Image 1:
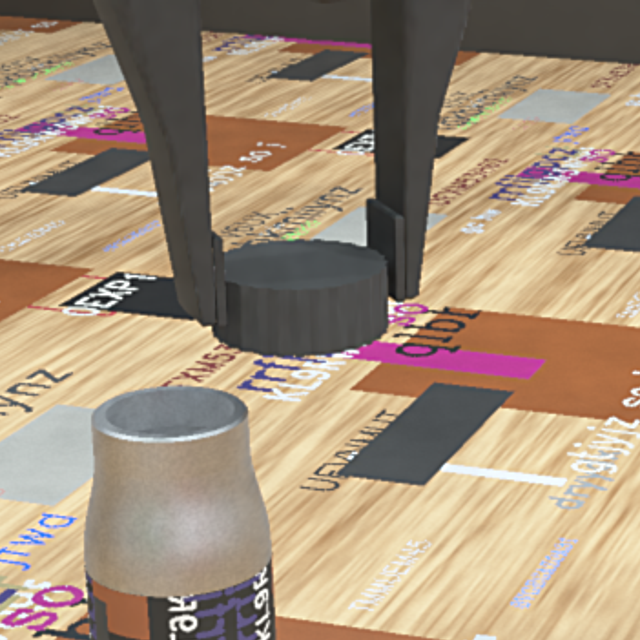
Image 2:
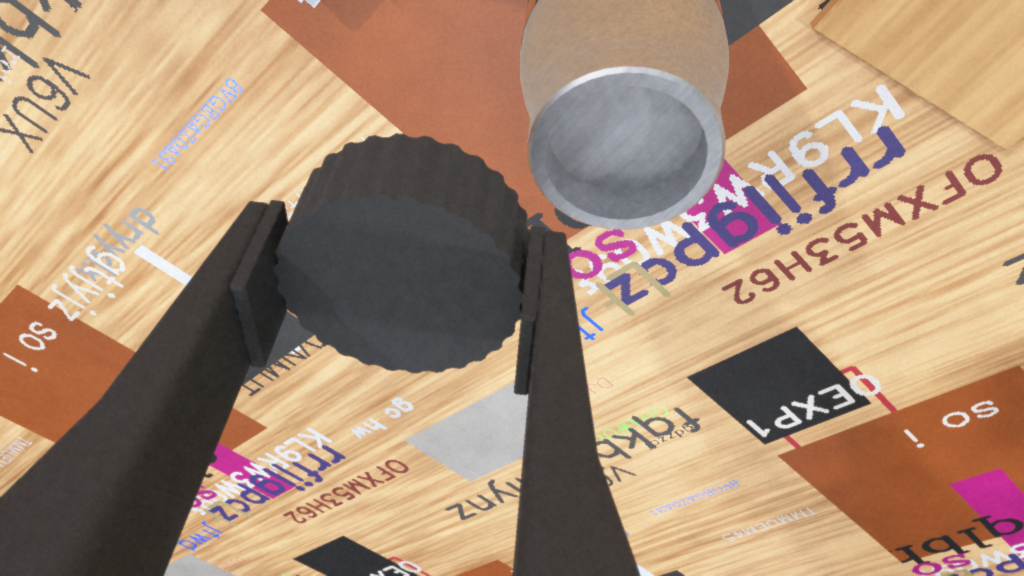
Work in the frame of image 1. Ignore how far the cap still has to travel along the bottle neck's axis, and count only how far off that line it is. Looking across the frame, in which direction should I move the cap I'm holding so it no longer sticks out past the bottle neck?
To the left.

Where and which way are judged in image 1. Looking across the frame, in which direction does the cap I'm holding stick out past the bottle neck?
To the right.

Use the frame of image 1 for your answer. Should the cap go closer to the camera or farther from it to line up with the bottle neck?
Closer

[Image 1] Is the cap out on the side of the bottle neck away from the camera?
Yes
